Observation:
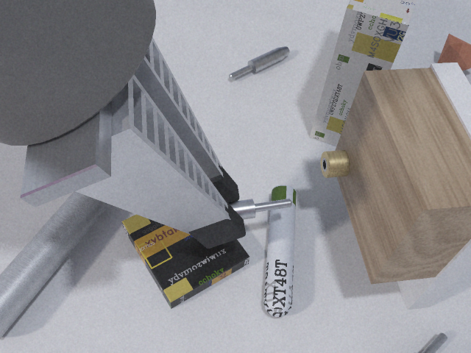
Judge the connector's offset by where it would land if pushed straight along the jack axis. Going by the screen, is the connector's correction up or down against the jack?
The correction is up on the screen.
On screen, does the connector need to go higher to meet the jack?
Yes
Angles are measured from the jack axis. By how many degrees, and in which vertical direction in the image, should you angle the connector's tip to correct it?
4° down
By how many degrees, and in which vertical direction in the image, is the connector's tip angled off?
4° up
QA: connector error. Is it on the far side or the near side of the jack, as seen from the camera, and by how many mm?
Far side, 7.5 mm
